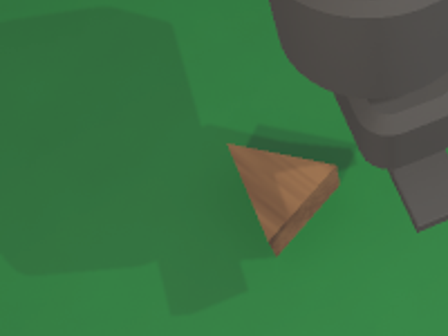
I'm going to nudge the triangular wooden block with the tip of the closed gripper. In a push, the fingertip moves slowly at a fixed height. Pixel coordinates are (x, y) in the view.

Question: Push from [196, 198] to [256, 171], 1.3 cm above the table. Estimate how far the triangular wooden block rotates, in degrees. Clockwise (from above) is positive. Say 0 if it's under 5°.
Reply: 29
